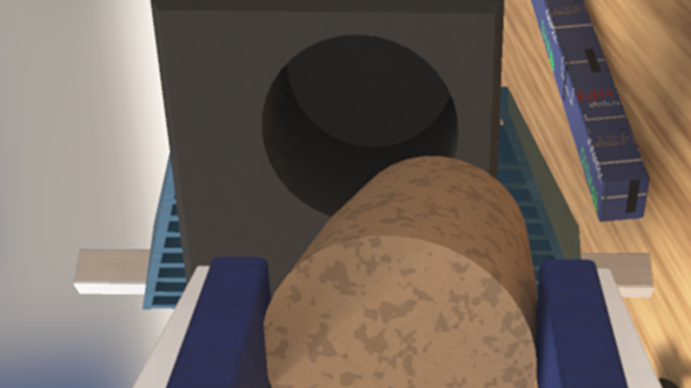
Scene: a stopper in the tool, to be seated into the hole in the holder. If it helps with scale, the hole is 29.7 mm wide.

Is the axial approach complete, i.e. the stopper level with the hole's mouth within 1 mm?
No
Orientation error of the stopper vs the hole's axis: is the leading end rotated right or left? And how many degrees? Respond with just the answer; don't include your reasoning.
8.4° right
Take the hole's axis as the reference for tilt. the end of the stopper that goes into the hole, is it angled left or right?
right
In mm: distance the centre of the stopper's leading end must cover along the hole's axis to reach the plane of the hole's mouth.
20 mm
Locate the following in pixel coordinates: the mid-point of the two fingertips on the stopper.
(404, 309)
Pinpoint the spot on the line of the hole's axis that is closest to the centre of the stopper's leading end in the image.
(351, 185)
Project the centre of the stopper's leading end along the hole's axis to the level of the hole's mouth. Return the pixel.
(436, 185)
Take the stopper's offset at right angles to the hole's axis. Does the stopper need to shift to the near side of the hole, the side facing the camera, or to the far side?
near
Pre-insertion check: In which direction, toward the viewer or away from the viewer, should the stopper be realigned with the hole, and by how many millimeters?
Toward the viewer, 8 mm
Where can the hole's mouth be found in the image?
(360, 132)
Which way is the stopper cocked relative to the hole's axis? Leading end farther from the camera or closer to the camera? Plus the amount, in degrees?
0.7° farther
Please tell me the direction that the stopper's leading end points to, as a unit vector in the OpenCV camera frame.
[0.14, -0.48, 0.86]
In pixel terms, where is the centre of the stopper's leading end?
(437, 242)
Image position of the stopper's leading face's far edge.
(429, 319)
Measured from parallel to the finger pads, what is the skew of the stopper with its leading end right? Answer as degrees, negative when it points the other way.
8.3
